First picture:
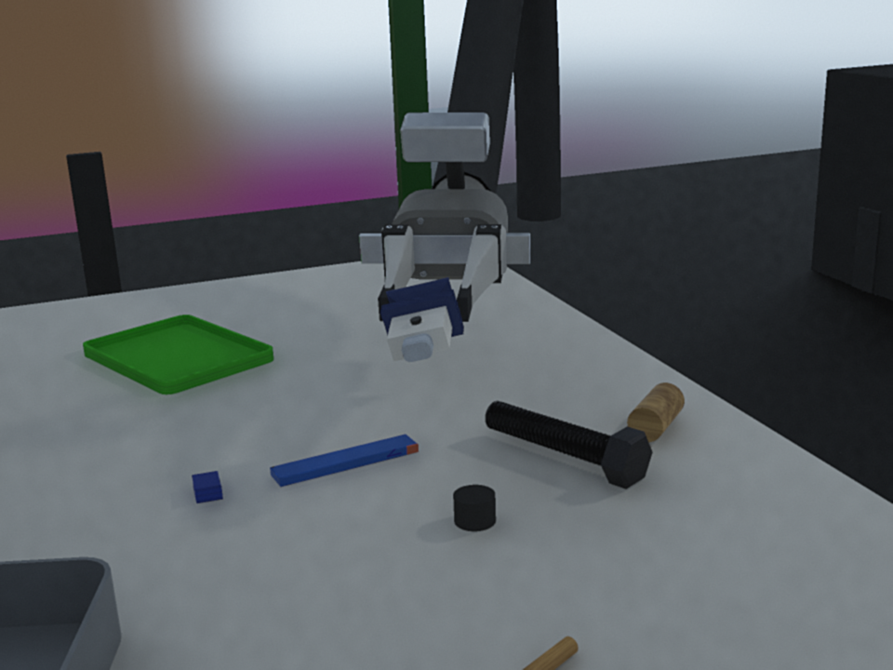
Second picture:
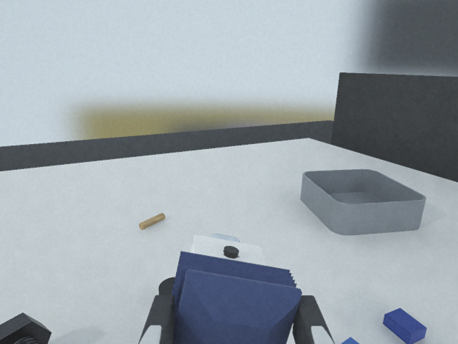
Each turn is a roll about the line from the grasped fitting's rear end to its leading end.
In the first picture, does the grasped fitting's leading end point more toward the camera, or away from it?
toward

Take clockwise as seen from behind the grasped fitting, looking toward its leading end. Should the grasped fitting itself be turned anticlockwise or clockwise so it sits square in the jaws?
anticlockwise

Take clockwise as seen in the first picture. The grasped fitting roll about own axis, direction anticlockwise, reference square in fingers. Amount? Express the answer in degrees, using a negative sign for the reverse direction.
12

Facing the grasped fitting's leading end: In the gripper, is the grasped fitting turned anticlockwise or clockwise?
anticlockwise

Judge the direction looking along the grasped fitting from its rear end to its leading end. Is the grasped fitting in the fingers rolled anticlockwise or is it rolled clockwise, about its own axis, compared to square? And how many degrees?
12° clockwise
